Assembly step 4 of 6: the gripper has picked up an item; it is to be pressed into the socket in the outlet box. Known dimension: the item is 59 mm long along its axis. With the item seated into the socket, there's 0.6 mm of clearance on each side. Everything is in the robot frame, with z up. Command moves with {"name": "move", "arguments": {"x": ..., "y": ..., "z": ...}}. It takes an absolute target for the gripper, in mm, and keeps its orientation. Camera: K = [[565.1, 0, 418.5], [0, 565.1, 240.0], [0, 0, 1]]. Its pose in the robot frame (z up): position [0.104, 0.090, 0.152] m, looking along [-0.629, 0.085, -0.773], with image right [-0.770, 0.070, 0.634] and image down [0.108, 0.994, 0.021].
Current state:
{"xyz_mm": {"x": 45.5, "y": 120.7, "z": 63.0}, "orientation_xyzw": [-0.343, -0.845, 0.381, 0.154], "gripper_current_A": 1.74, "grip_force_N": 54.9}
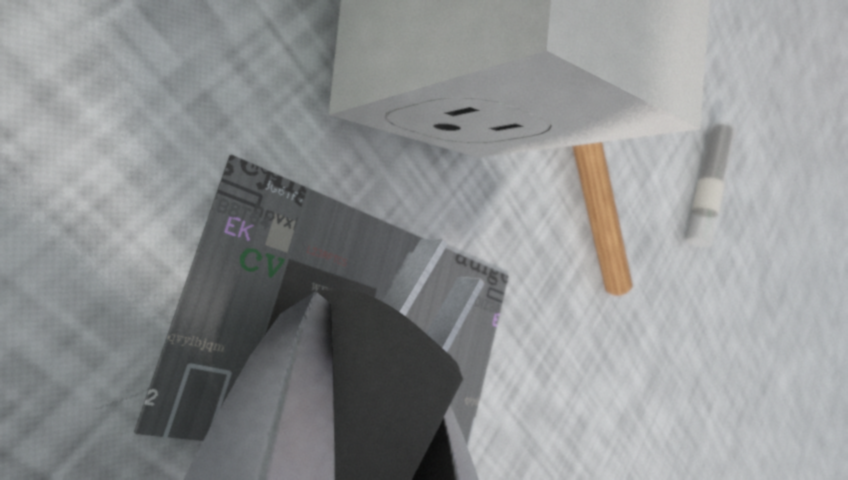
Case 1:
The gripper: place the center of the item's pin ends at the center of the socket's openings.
{"name": "move", "arguments": {"x": 37.4, "y": 93.6, "z": 65.8}}
